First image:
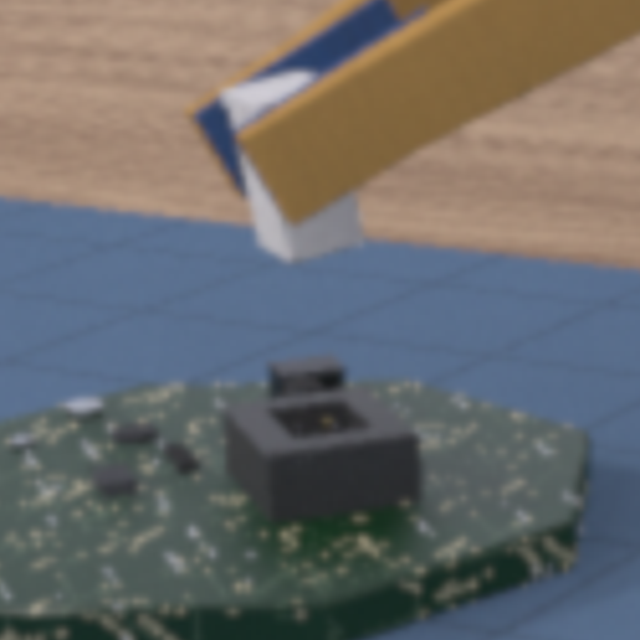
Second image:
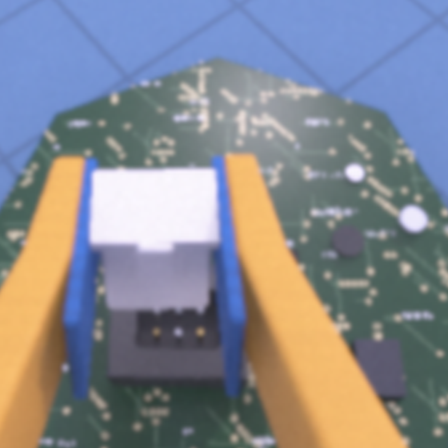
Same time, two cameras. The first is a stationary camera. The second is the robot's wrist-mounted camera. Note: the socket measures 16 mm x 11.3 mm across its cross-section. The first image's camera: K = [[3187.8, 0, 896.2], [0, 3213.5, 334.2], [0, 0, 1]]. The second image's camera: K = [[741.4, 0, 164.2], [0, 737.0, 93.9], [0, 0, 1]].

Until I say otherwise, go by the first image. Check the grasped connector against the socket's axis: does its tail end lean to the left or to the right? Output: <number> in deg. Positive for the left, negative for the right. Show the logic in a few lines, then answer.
Lower end at [312, 244]
20 mm back along its center line: [281, 102]
If it were straight, that would be at [304, 99]
The difference has a component of 22.8 px to the left
At about 7.56 px/mm, that's 22.8 / 7.56 = 3.0 mm
Its tail end leans asin(3.0 / 20) = 9° that way, so its lower end points to the right
Final answer: 9
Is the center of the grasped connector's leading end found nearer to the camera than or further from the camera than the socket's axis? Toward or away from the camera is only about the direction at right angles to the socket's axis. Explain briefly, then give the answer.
The first image: lower end at [312, 244], socket at [319, 418]
The second image: lower end at [157, 276], socket at [178, 318]
Let g be the gap along the axis, d the offset away from the first image's camera, and s the offset to the right in the first image
s ≈ 0.6 mm
In the first image it looks 23.5 mm out along the axis: 0.96 g + 0.28 d = 23.5
In the second image it looks -2.4 mm across the axis (right is positive): 0.92 d - 0.39 s = -2.4
Solving: g = 25.2 mm, d = -2.4 mm
Final answer: Nearer
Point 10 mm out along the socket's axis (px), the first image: [314, 348]
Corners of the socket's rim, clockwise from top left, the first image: [264, 409], [343, 398], [374, 428], [294, 439]
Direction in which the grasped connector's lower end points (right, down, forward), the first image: [0.16, 0.94, 0.29]
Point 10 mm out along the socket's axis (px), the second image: [176, 303]
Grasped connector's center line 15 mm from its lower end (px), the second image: [155, 230]
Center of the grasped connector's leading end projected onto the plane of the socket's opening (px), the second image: [165, 318]
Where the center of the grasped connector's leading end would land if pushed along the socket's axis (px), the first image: [323, 423]
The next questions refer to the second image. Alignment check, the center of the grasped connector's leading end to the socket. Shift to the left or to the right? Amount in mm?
2.4 mm right
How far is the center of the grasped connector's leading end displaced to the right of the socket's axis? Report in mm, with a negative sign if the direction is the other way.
-2.4
